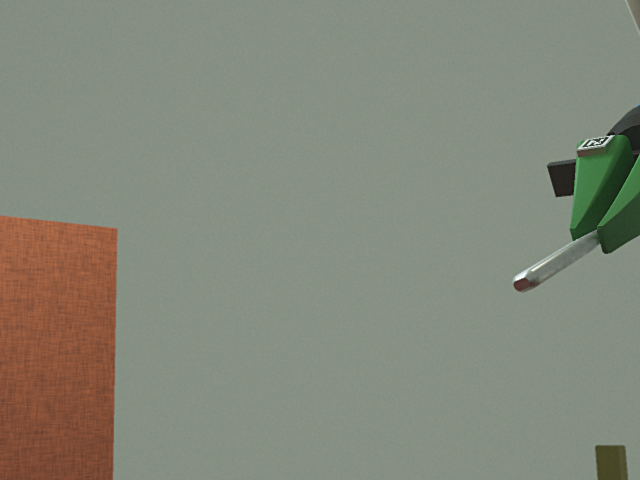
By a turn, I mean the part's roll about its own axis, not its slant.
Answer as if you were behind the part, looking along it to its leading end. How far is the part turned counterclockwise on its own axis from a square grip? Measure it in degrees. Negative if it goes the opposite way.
-20
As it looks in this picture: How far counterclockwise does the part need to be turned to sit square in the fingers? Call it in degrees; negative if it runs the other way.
-20
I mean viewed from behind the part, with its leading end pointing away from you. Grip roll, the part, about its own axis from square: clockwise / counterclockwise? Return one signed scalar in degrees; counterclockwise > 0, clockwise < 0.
-20
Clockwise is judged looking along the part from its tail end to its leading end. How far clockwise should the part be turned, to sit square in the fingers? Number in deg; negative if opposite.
-20
